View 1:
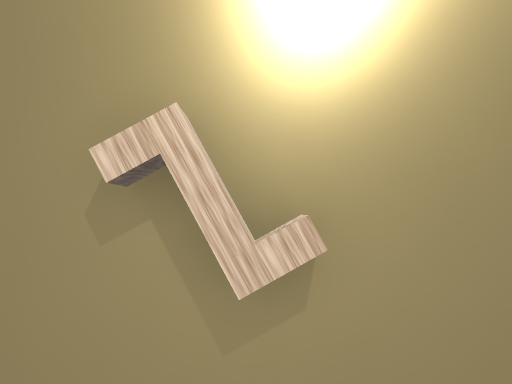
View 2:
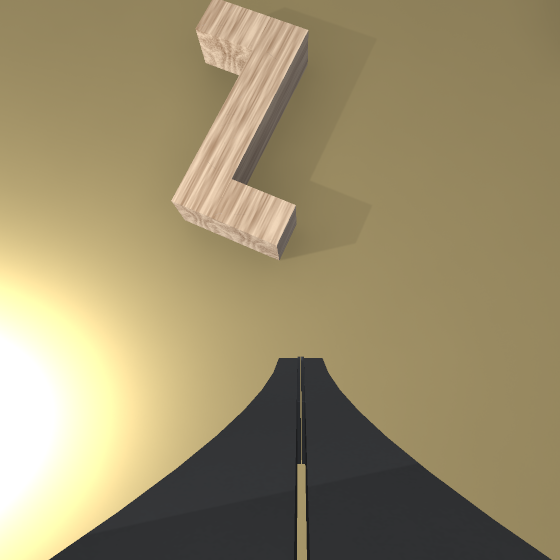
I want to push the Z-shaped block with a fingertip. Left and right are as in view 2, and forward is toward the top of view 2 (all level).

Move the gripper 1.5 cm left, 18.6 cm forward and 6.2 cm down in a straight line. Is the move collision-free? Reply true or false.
false
